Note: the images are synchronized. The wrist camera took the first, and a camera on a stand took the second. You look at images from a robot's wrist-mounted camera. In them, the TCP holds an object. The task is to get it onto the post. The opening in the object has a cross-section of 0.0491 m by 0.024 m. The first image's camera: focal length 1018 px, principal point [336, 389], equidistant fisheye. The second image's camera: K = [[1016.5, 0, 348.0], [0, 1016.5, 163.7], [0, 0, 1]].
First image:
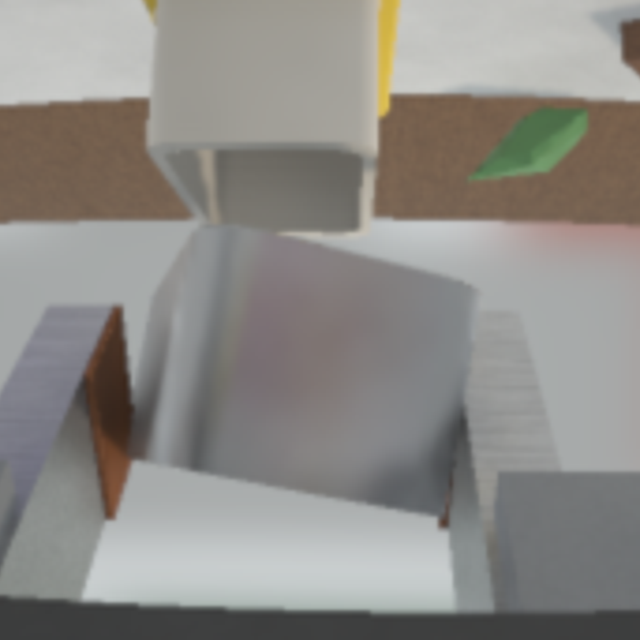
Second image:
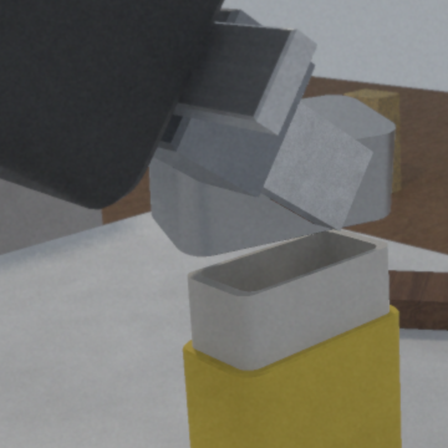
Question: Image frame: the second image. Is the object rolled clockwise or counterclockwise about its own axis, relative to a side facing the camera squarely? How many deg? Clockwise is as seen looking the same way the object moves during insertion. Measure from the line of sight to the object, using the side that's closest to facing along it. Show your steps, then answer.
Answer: Across its leading end, its midline runs from [164, 234] to [370, 192]
Square to the camera, that would run from [158, 211] to [384, 212]
So it's rolled about 25° counterclockwise
Final answer: 25 degrees counterclockwise

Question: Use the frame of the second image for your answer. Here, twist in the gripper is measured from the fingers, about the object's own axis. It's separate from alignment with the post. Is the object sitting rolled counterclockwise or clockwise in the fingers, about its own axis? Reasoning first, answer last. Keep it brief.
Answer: Across its leading end, its midline runs from [164, 234] to [370, 192]
Square in the fingers, that would run from [181, 247] to [351, 181]
So it's rolled about 16° clockwise
Final answer: Clockwise

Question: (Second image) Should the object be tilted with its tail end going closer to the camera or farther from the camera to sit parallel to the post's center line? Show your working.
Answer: If it were straight, the object would be seen about 73° from end-on
It's seen about 64° from end-on
Its tail end leans 73 - 64 = 9° closer to the camera, so its leading end points farther from the camera
Final answer: Farther

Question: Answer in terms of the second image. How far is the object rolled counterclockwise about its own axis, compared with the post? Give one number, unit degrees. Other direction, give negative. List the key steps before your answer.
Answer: Across its leading end, its midline runs from [164, 234] to [370, 192]
Matched to the post, that would run from [180, 247] to [352, 182]
So it's rolled about 16° clockwise
Final answer: -16

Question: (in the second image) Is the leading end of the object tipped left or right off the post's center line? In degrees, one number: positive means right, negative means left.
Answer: -3

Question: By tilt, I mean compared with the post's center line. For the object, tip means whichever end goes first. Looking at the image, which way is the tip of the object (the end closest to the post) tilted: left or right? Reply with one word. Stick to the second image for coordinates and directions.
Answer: left
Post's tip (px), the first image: [276, 198]
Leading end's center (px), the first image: [291, 295]
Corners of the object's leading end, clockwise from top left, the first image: [202, 213], [503, 289], [345, 344], [149, 300]
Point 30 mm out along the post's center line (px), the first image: [270, 451]
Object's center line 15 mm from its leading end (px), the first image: [266, 423]
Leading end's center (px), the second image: [272, 212]
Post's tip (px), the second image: [291, 259]
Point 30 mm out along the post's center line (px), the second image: [285, 138]
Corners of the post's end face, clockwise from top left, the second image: [181, 275], [329, 226], [393, 244], [243, 298]
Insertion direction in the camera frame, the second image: [0.03, 0.97, 0.24]
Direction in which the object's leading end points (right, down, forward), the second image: [-0.04, 0.92, 0.40]
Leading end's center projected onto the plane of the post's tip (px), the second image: [275, 260]
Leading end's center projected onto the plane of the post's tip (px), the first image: [293, 192]
